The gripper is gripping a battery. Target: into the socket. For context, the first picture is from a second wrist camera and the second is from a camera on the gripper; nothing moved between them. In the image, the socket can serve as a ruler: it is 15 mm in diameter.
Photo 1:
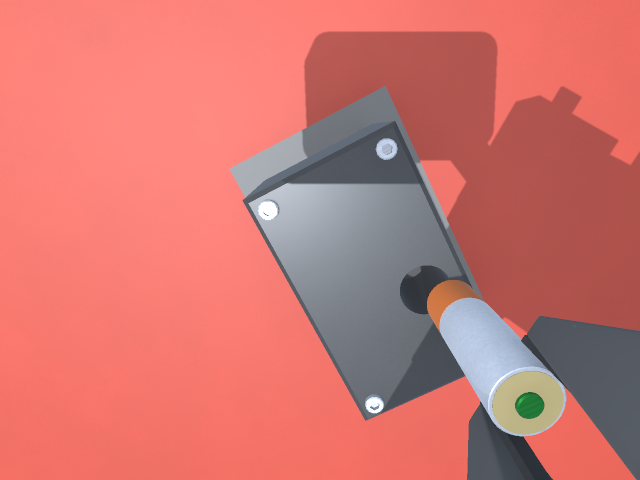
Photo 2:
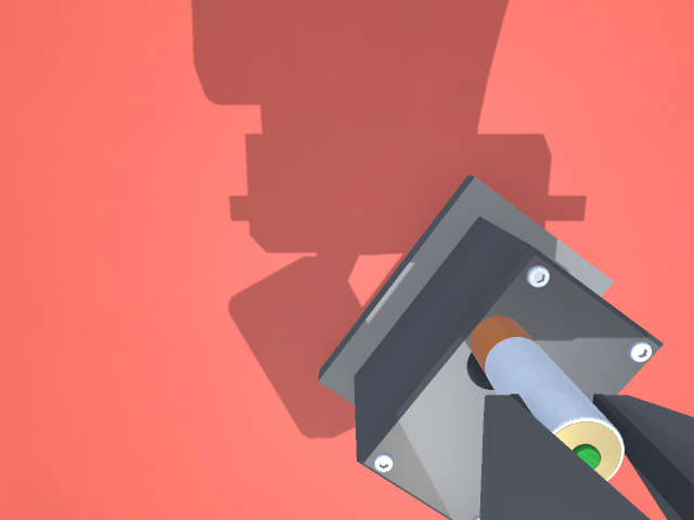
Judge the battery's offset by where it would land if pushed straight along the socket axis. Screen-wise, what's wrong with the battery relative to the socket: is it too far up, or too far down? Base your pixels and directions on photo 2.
It's too far up on the screen.

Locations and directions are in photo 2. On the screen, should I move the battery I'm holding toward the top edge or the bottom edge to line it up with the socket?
bottom

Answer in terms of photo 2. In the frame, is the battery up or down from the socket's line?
It's up from the line in the frame.
